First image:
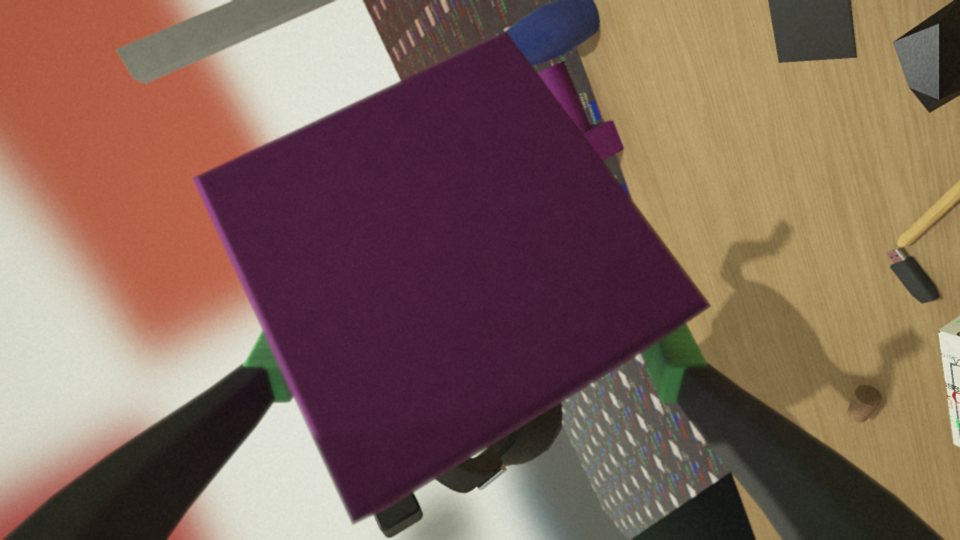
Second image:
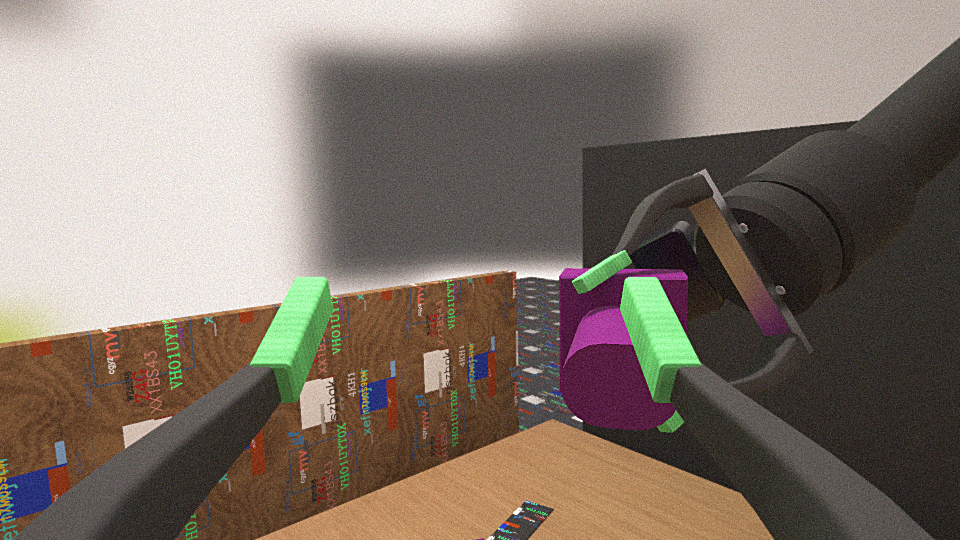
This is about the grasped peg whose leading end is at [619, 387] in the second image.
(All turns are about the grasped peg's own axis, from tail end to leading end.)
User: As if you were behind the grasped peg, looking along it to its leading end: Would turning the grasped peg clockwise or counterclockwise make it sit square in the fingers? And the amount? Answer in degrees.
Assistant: clockwise, 30°
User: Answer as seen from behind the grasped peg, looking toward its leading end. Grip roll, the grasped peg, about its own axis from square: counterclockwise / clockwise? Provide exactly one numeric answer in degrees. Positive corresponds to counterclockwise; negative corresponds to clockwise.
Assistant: 30
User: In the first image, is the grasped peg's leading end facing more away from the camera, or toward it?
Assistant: away
